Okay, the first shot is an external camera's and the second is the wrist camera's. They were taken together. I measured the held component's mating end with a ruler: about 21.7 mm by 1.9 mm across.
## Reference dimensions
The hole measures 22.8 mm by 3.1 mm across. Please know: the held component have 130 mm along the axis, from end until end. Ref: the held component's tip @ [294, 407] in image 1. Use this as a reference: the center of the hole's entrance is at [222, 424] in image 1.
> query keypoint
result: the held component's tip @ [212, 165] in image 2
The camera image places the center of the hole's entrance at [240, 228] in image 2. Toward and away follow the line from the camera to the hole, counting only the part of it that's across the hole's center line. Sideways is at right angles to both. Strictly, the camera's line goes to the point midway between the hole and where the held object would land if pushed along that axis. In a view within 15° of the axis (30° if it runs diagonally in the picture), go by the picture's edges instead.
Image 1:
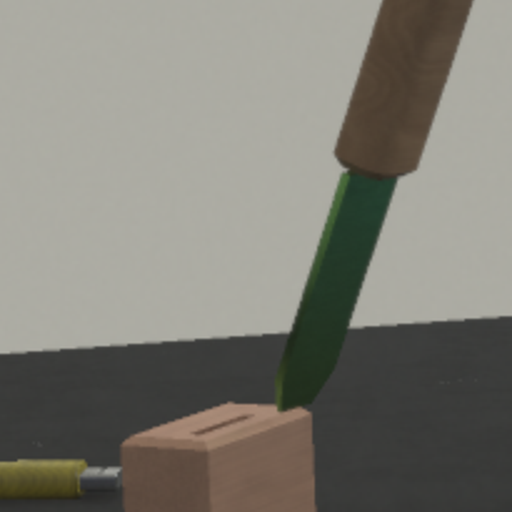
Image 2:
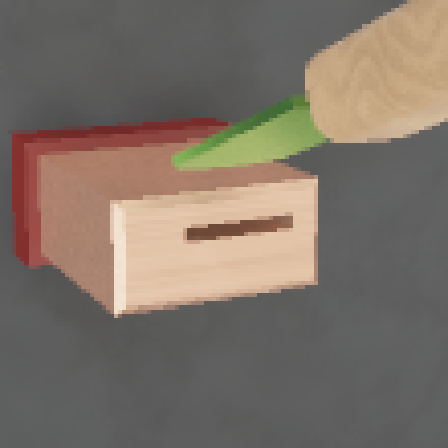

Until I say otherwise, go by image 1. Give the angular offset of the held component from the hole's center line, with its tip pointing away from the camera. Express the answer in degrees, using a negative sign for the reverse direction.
11
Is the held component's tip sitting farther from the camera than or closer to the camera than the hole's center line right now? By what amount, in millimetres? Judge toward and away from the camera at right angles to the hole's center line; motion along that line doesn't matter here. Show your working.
Image 1: tip at [294, 407], hole at [222, 424]
Image 2: tip at [212, 165], hole at [240, 228]
Let g be the gap along the axis, d the offset away from image 1's camera, and s the offset to the right in image 1
s ≈ 15.7 mm
In image 1 it looks 2.9 mm out along the axis: 0.98 g + 0.18 d = 2.9
In image 2 it looks -7.9 mm across the axis (down is positive): 0.89 d - 0.45 s = -7.9
Solving: g = 3.1 mm, d = -0.9 mm
Answer: 0.9 mm closer
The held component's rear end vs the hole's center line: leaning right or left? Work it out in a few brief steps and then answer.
Tip at [294, 407]
50 mm back along its center line: [365, 190]
If it were straight, that would be at [284, 174]
The difference has a component of 79.2 px right
At about 4.84 px/mm, that's 79.2 / 4.84 = 16.4 mm
Its rear end leans asin(16.4 / 50) = 19° that way, so its tip points left
Answer: Right
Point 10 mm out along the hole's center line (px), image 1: [219, 379]
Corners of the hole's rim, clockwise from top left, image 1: [187, 434], [243, 415], [255, 415], [199, 435]
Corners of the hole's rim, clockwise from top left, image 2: [185, 227], [293, 213], [292, 228], [185, 243]
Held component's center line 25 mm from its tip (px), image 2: [271, 138]
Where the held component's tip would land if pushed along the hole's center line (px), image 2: [205, 161]
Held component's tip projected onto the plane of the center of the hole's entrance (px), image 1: [294, 422]
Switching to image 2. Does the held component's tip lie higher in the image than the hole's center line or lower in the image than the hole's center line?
Higher
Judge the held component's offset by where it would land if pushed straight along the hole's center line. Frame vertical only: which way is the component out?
Toward the top
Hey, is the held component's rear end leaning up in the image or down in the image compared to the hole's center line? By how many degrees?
18° up
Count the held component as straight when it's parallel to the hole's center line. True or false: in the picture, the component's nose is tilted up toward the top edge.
False
